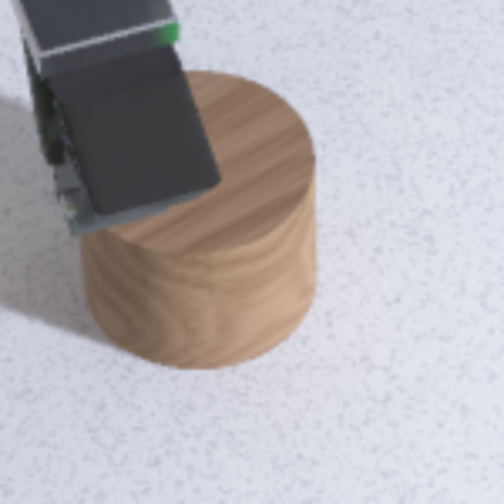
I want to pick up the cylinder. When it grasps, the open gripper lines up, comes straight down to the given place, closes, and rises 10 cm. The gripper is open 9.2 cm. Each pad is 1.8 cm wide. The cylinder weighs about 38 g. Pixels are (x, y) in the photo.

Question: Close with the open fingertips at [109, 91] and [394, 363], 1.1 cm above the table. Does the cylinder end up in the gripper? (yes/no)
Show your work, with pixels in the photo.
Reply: Way in: clear.
The fingers overlap it by 2.5 cm from their tips.
Width at the pads: 4.6 cm
Once gripped, the pads press on it about 5° from head-on.
Weight: about 38 g
Center of mass: [197, 220], 1.1 cm horizontally from the middle of where it's gripped
The pads can hold that.
Answer: yes
